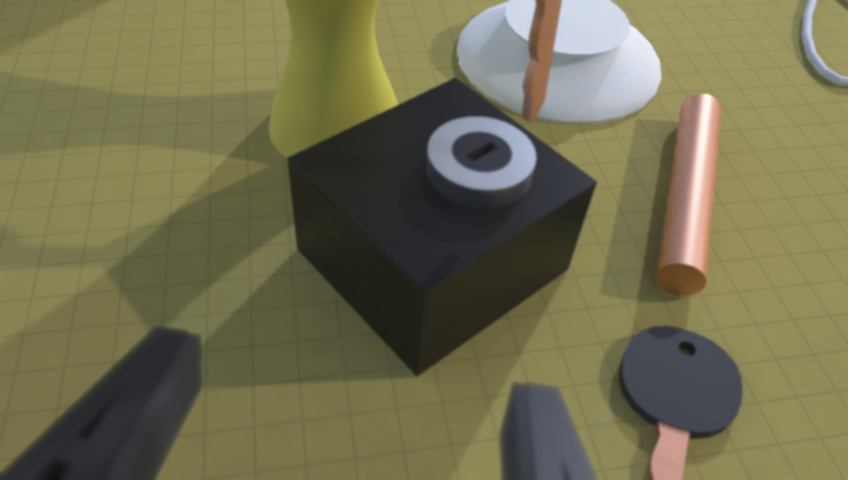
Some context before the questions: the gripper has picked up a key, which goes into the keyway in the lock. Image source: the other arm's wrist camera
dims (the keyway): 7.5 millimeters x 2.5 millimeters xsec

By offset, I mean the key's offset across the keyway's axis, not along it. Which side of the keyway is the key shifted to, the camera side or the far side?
The far side, 3.1 mm.
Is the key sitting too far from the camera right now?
Yes
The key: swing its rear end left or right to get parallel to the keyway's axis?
Right
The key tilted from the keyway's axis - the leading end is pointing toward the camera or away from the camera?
Toward
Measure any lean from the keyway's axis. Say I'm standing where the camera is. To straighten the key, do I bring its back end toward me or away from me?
Toward
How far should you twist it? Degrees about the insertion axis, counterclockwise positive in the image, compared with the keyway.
-8.0
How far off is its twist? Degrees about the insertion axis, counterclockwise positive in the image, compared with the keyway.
+8.0
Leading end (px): (528, 117)
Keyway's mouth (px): (482, 151)
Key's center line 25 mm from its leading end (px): (546, 7)
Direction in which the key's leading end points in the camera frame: [-0.02, 0.69, 0.72]
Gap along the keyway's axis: 8.6 mm
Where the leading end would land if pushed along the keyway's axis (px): (522, 148)
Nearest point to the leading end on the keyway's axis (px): (486, 120)
